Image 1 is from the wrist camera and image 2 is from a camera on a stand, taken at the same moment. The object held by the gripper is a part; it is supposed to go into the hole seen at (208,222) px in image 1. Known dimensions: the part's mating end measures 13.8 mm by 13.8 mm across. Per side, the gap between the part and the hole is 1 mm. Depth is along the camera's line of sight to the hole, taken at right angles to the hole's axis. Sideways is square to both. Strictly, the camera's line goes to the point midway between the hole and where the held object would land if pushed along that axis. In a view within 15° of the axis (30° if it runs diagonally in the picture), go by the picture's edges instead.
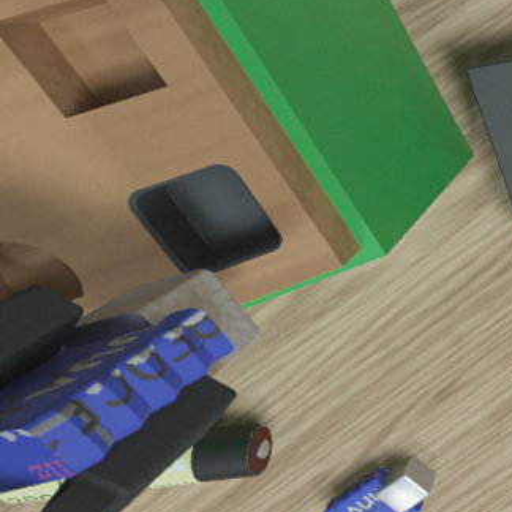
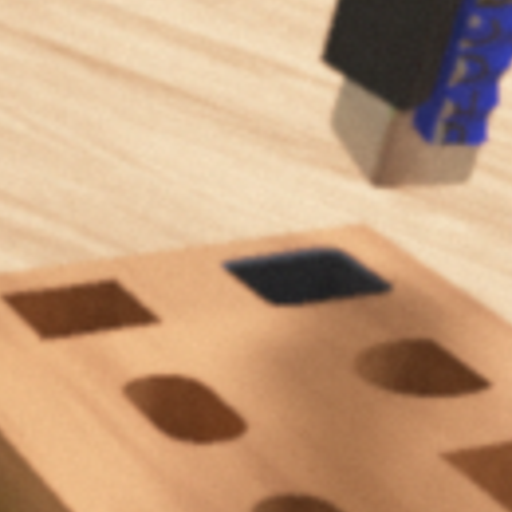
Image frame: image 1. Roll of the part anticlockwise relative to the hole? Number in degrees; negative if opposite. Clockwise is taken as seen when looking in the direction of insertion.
-2
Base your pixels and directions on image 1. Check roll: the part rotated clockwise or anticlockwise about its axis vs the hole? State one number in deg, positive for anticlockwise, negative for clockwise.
-2
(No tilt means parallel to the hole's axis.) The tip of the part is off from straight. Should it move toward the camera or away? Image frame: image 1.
away
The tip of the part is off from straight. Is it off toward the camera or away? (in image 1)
toward
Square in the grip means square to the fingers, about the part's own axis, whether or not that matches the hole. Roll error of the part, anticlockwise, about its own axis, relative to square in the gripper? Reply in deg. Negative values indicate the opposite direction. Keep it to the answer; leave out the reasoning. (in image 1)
-28
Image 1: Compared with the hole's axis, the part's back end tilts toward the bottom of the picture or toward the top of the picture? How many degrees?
0 degrees
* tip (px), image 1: (200, 311)
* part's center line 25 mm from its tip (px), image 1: (42, 422)
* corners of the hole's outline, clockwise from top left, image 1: (126, 198), (226, 164), (283, 244), (190, 277)
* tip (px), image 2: (398, 155)
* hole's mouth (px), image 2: (306, 275)
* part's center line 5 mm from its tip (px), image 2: (408, 120)
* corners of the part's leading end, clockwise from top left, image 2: (328, 126), (423, 122), (469, 184), (371, 189)
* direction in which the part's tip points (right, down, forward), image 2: [-0.21, 0.79, 0.57]
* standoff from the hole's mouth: 14 mm
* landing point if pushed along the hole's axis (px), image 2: (392, 266)
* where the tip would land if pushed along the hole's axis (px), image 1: (244, 278)
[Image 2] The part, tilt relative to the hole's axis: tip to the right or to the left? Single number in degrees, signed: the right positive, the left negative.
-12
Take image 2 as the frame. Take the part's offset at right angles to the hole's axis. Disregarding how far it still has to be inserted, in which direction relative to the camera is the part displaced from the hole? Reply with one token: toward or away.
away
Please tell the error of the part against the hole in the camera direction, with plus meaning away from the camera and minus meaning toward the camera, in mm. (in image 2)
+5 mm
